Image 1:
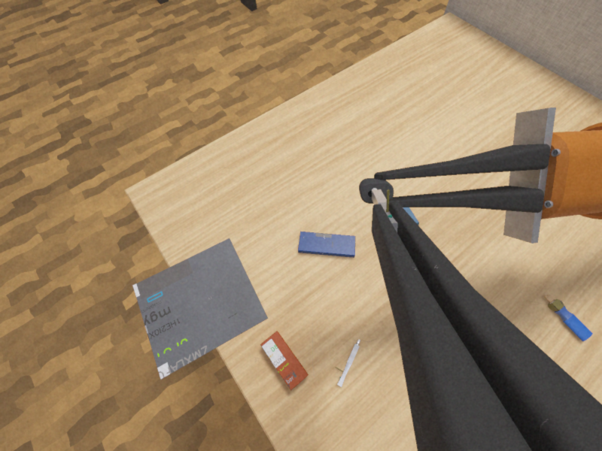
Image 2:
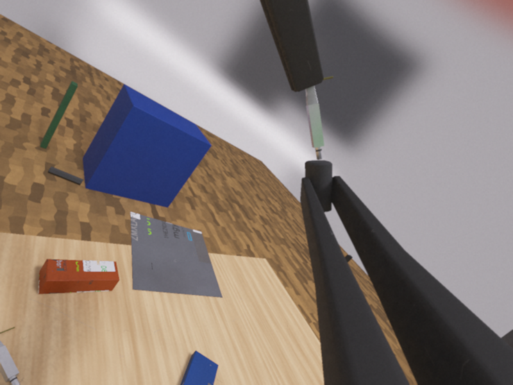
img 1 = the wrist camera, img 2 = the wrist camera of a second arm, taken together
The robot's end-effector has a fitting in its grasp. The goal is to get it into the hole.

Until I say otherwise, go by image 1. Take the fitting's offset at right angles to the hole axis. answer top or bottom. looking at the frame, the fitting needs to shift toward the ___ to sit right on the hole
bottom
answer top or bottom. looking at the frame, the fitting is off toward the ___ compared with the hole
top
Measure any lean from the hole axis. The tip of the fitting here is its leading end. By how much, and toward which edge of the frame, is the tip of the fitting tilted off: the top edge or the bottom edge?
9° toward the top edge
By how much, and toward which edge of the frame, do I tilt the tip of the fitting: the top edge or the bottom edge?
9° toward the bottom edge
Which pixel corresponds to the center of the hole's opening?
(371, 193)
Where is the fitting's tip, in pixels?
(374, 190)
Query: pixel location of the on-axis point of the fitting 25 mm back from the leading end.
(381, 205)
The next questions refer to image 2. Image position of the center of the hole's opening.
(315, 160)
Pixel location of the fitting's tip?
(319, 158)
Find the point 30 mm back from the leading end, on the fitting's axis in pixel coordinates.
(312, 102)
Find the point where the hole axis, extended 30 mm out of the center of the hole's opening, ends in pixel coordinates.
(316, 104)
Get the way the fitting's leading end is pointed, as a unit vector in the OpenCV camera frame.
[0.19, 0.94, 0.27]
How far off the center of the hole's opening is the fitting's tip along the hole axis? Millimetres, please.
1 mm
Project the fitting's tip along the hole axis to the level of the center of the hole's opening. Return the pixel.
(319, 161)
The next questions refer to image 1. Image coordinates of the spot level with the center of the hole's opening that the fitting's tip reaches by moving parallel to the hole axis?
(374, 190)
